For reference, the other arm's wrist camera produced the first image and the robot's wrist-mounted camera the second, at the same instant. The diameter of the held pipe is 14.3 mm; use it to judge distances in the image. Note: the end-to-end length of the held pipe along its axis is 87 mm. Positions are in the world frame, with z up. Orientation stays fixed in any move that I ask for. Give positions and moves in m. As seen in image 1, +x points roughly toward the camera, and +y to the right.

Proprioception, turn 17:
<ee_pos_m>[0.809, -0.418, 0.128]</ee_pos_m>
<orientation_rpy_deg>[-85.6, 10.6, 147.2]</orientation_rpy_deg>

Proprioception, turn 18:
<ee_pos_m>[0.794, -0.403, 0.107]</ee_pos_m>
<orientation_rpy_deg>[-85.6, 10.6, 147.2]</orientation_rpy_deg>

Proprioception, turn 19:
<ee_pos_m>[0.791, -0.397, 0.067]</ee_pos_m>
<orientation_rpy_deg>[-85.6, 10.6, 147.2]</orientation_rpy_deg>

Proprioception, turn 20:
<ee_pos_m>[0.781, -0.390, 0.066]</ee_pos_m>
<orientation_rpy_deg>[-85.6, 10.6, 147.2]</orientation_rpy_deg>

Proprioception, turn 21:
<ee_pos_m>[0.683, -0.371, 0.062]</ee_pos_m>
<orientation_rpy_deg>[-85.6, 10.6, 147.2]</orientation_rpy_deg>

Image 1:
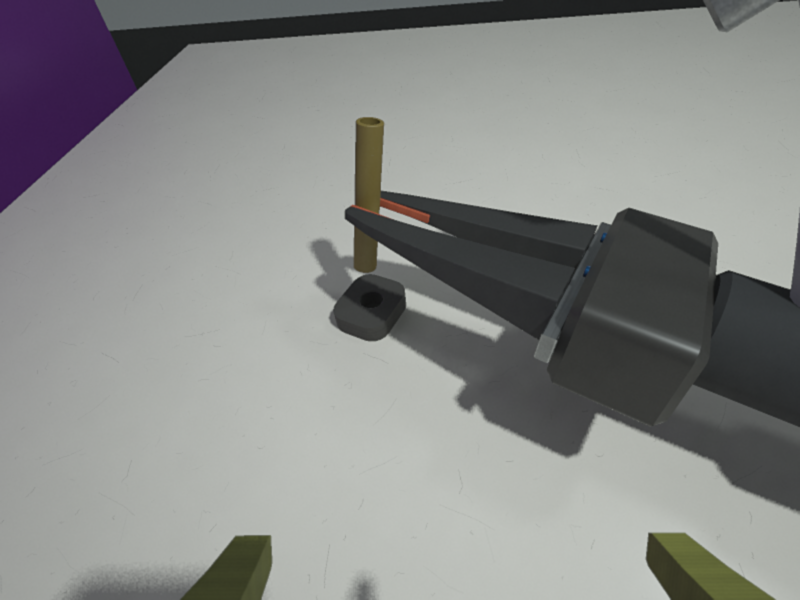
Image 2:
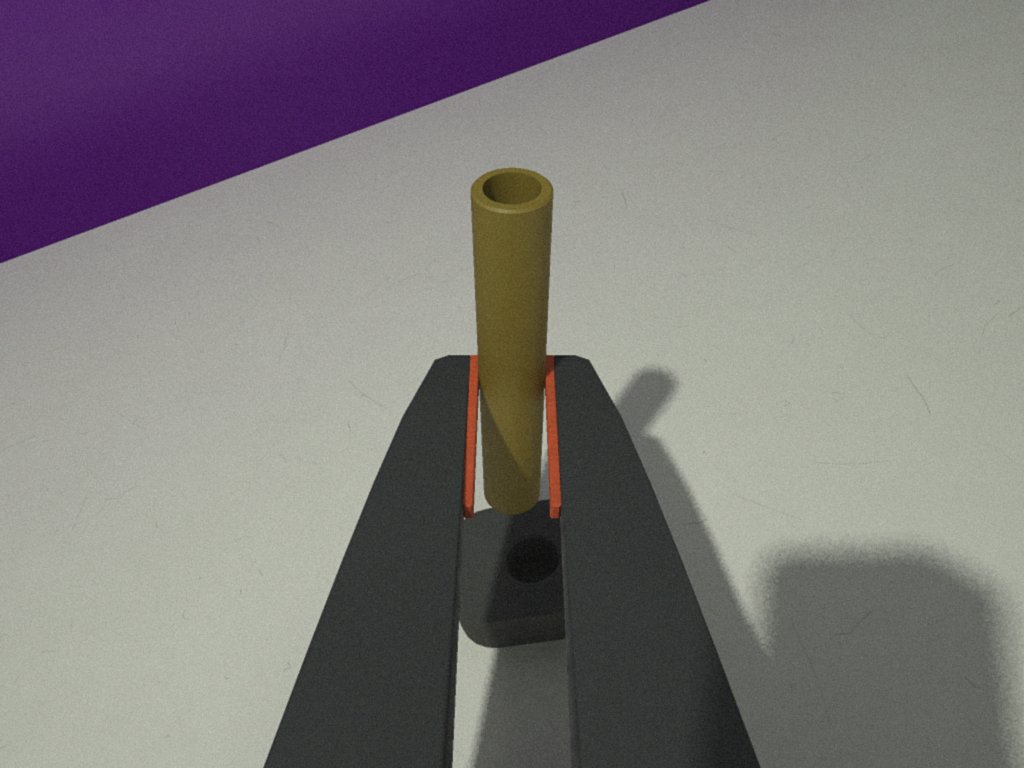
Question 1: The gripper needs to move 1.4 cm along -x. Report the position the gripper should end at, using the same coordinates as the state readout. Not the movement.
[0.669, -0.371, 0.062]
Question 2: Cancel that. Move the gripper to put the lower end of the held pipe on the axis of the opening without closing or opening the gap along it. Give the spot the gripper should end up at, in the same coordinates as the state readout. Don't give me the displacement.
[0.683, -0.371, 0.062]
